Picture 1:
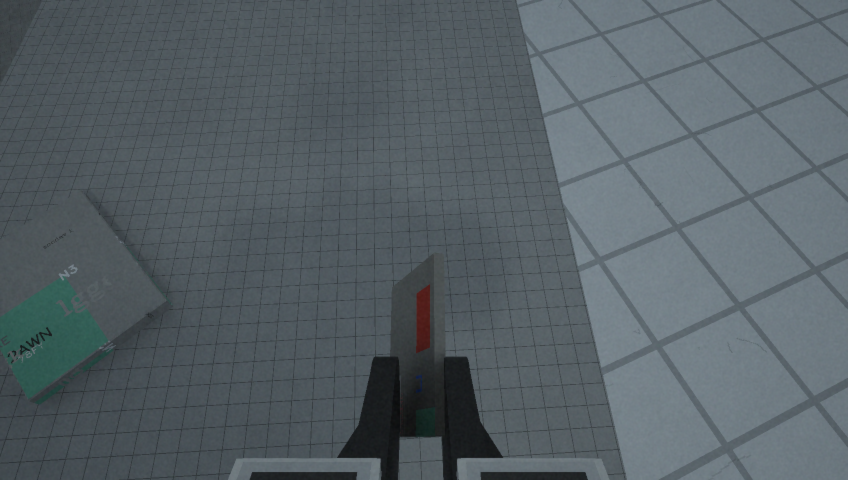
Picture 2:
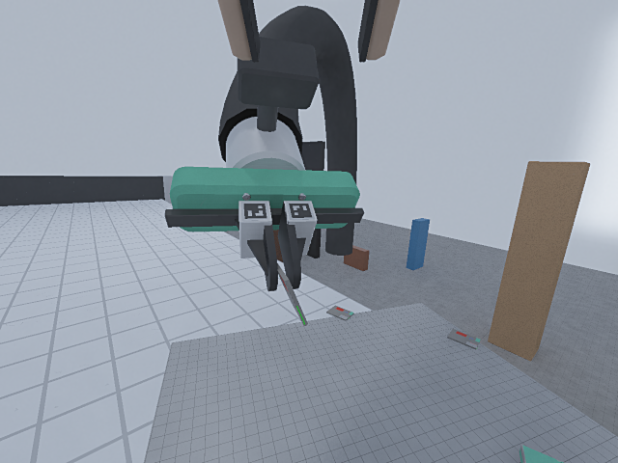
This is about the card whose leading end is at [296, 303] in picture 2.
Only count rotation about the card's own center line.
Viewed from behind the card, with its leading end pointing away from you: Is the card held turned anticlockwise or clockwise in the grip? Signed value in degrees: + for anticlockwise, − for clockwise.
-22
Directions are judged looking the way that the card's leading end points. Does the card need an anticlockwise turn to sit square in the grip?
yes
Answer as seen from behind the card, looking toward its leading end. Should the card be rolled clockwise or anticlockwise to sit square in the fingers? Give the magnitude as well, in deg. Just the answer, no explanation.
anticlockwise, 22°
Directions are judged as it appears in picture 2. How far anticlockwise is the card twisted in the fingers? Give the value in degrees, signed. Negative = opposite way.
+22
